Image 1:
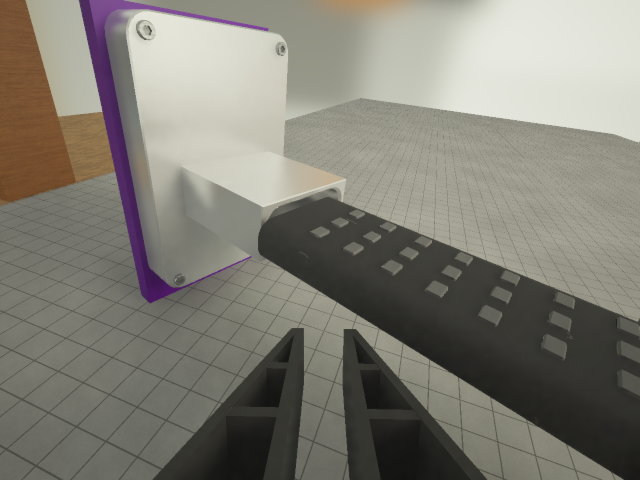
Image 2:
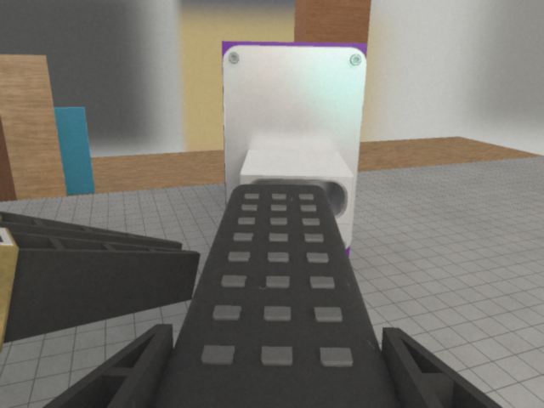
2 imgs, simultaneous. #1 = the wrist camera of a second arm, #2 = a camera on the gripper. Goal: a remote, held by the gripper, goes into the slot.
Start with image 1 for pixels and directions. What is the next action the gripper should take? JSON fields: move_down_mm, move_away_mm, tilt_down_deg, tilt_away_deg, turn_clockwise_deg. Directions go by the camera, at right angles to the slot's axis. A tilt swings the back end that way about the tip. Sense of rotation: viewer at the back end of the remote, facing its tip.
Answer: {"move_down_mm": -3.8, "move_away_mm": 5.7, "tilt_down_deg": 0, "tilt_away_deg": 0, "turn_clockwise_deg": 1}

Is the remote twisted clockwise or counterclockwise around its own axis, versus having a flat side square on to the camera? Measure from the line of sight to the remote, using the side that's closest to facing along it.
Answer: counterclockwise
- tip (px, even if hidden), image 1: [298, 224]
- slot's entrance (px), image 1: [307, 217]
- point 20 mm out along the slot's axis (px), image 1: [351, 237]
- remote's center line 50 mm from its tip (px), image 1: [432, 290]
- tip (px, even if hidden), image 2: [278, 201]
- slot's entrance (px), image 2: [295, 199]
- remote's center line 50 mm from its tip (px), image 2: [278, 257]
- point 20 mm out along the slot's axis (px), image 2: [297, 217]
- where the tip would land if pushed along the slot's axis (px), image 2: [278, 199]
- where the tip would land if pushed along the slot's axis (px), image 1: [295, 222]

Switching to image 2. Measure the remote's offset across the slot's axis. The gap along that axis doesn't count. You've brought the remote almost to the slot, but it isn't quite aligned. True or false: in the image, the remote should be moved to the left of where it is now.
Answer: False

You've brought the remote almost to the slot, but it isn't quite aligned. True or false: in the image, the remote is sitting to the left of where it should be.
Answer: True
